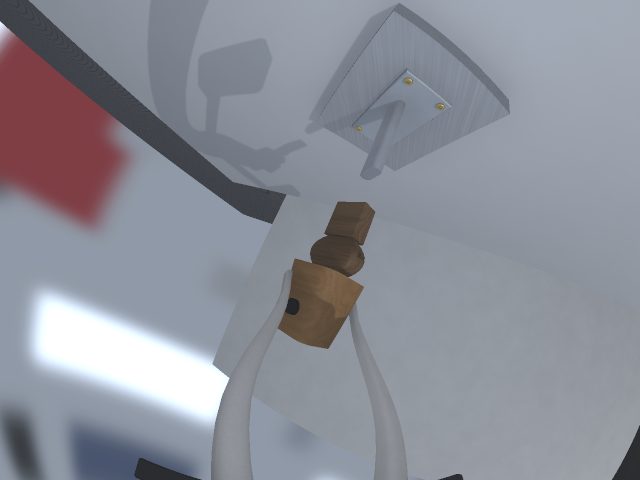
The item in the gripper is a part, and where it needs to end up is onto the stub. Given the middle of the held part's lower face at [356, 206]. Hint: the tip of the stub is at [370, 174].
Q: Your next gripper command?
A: Swing the part's rear end 2° further from the camera, pivoting on its leading end. Twist it 27° anticlockwise, as seen from its rear end. Shift the part 0.6 mm to the right and 17.9 mm nearer to the camera. Then slide it straight on.
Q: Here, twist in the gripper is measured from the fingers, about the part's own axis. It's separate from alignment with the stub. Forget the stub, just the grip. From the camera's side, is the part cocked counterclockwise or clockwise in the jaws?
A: clockwise
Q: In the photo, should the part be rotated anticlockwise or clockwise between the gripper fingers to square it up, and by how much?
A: It should be rotated 27° anticlockwise between the fingers.
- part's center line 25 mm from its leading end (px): [341, 242]
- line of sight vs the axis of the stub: 61°
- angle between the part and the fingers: 50°
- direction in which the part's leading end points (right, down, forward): [0.39, -0.90, 0.22]
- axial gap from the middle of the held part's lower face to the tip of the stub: 15.5 mm
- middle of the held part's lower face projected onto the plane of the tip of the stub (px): [364, 186]
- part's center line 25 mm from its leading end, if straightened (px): [341, 242]
